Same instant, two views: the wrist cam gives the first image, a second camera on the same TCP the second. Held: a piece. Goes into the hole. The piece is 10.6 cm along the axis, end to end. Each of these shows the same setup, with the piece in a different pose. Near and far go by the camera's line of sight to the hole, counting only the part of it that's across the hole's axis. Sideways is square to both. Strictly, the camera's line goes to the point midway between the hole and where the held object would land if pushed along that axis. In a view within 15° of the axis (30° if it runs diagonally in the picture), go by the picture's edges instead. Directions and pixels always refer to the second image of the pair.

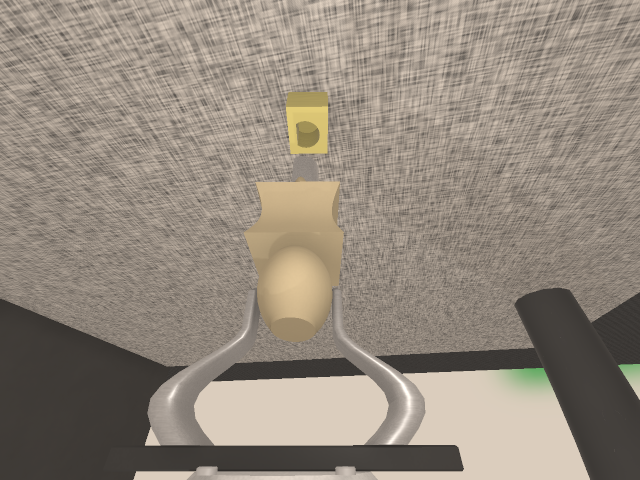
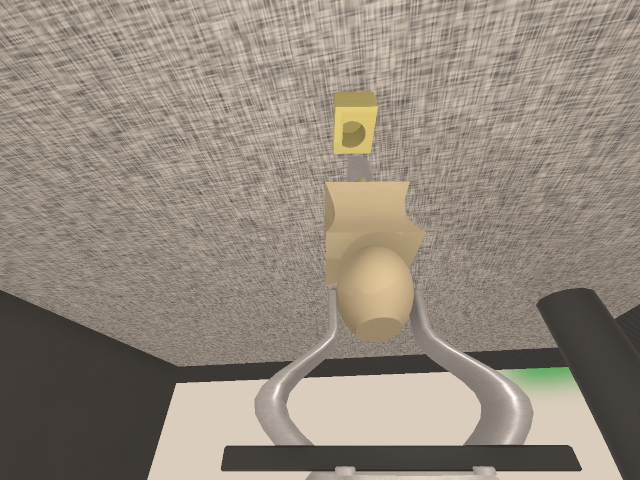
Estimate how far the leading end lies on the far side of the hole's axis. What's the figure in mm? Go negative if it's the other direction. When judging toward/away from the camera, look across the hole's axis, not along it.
0.0
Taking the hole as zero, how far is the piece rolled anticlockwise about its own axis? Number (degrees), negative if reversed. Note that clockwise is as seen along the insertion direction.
0
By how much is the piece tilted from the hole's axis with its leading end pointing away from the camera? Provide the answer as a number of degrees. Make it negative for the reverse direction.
0
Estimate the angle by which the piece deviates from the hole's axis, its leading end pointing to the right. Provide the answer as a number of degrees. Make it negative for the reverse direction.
0
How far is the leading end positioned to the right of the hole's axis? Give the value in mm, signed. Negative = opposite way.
0.0
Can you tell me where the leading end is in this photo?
(355, 168)
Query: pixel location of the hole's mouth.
(351, 135)
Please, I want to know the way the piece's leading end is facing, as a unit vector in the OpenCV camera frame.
[0.00, -0.78, 0.63]
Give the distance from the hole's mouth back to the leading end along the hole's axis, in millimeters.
40.1

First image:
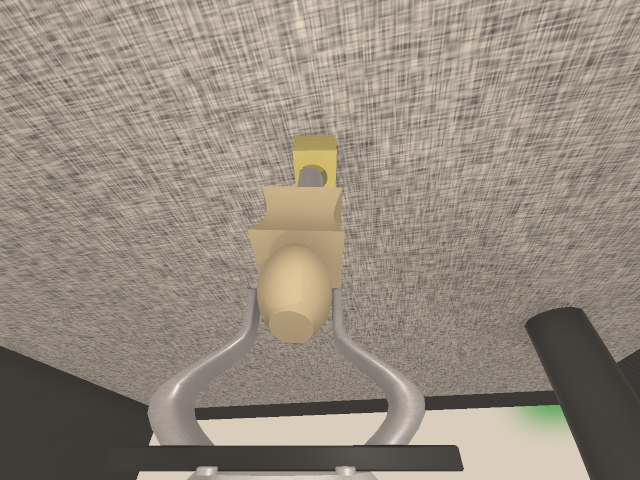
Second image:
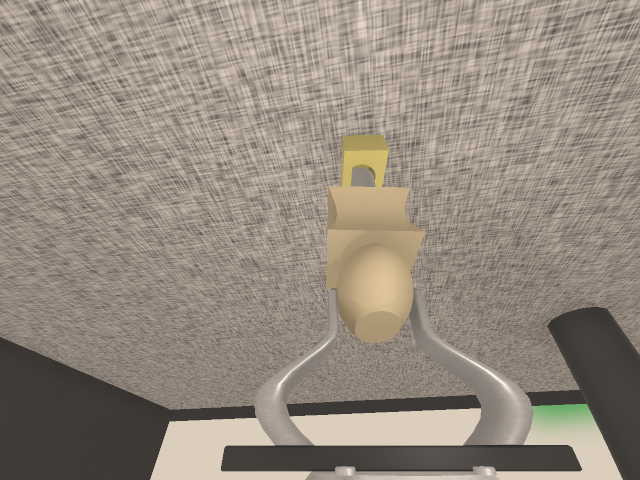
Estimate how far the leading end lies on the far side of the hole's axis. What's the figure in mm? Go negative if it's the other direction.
-4.7
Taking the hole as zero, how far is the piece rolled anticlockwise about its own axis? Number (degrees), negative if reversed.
0
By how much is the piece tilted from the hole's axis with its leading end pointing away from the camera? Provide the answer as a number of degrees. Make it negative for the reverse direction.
1
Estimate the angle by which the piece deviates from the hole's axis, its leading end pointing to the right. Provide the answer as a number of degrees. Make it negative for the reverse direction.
2
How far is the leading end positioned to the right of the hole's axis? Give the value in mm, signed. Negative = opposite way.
-1.0
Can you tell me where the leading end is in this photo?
(359, 179)
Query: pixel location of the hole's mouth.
(360, 178)
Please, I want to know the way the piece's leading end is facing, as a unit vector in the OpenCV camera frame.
[0.04, -0.71, 0.70]
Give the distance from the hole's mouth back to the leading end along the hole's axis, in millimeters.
8.8

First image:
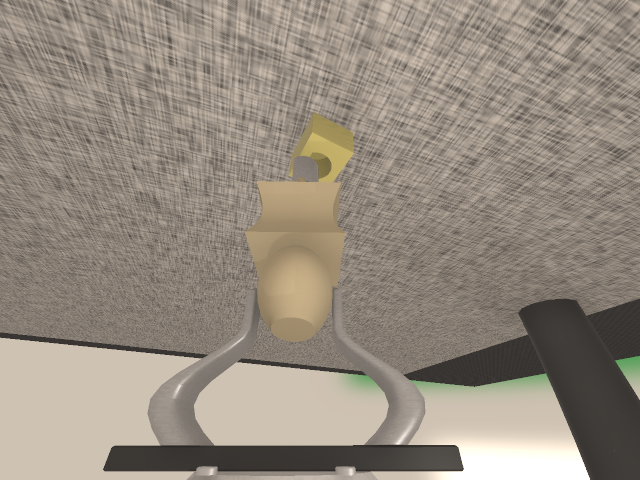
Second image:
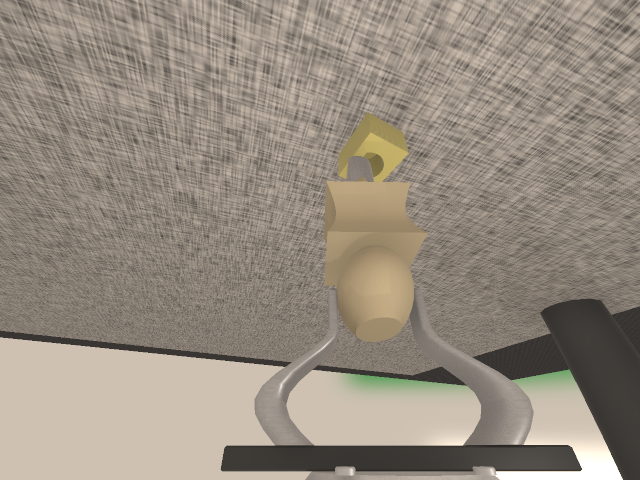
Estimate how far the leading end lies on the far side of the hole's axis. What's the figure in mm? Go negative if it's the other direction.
-1.8
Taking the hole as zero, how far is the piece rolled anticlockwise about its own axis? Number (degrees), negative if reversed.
26
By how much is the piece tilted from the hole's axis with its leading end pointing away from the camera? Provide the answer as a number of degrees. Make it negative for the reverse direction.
1
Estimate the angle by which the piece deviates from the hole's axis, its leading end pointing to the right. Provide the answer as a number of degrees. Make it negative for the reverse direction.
-2
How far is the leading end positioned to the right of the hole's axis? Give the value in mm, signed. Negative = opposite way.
-7.5
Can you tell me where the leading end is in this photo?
(355, 168)
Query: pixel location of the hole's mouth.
(367, 166)
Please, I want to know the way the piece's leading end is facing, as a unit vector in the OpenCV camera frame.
[0.00, -0.78, 0.63]
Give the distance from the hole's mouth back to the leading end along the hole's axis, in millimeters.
2.4

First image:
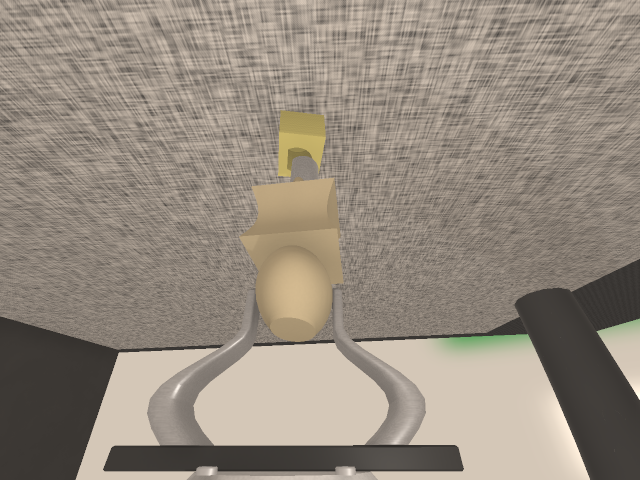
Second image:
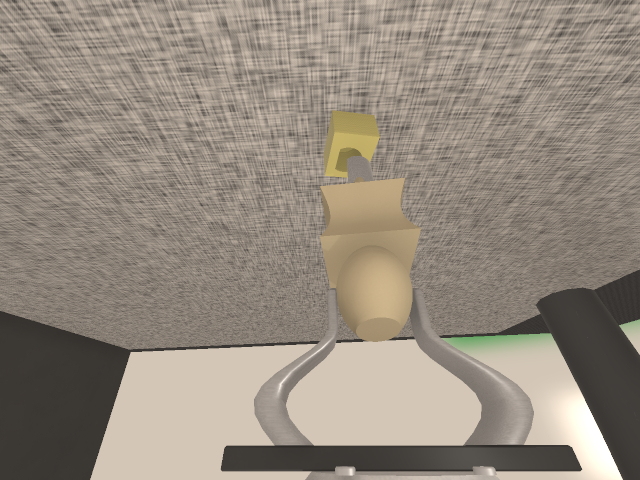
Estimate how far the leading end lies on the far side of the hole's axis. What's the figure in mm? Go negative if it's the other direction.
-2.7
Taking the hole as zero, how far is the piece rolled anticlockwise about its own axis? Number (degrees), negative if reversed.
16
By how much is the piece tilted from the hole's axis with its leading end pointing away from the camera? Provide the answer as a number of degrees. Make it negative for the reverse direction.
7
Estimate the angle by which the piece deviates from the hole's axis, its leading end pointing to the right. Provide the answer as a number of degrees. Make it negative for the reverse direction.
1
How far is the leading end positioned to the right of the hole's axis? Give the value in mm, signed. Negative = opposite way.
5.2
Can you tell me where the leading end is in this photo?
(355, 168)
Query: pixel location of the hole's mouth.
(346, 160)
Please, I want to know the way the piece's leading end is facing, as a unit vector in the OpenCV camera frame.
[0.00, -0.78, 0.63]
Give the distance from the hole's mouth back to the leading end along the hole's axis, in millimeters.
11.8

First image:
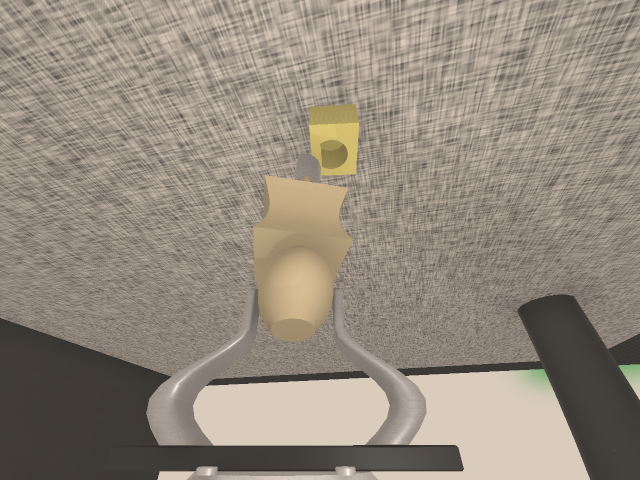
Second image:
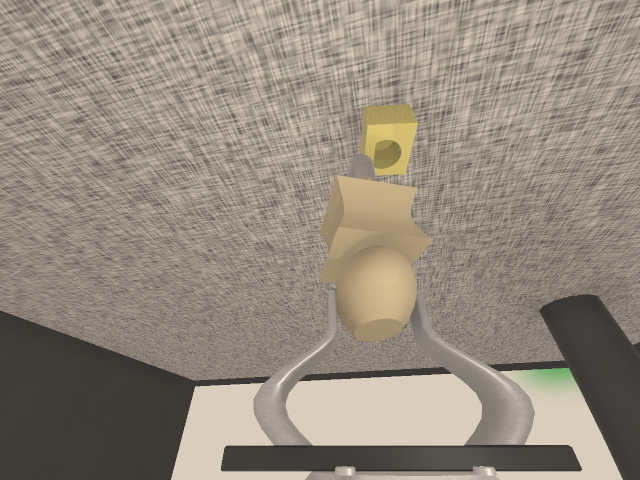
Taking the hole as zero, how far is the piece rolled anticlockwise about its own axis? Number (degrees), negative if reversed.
-13
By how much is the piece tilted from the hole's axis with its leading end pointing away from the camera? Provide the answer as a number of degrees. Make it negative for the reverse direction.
-1
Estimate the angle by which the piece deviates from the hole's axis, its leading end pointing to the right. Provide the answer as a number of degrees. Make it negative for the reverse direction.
1
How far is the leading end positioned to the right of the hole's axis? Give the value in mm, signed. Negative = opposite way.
-17.4
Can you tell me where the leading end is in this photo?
(358, 166)
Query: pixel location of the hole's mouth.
(384, 155)
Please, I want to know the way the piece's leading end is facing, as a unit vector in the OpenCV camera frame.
[0.01, -0.79, 0.61]
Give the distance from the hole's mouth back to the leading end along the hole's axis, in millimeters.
4.5

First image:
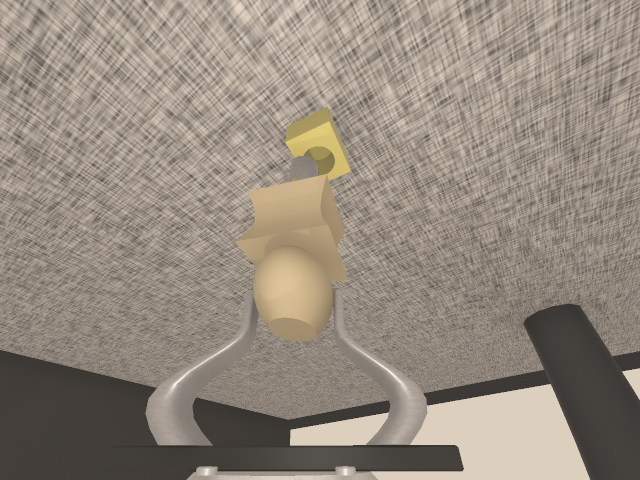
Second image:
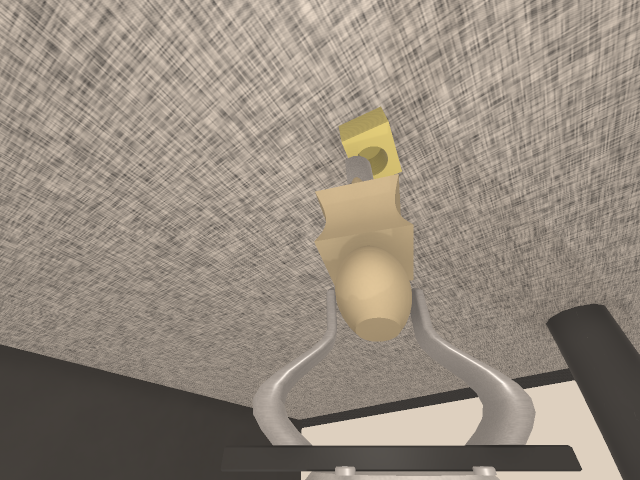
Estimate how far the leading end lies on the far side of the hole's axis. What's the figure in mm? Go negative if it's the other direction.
0.1
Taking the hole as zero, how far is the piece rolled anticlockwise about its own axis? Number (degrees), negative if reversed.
-9
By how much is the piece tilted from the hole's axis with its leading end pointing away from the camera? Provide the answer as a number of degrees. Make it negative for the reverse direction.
-4
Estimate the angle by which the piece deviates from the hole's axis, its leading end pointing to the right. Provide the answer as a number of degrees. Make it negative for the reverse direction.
4
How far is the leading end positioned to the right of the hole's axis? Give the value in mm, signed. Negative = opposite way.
-10.5
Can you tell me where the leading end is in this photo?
(355, 168)
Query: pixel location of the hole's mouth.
(371, 161)
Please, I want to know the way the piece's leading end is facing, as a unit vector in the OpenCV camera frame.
[0.00, -0.78, 0.63]
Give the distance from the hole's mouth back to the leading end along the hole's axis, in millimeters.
1.1
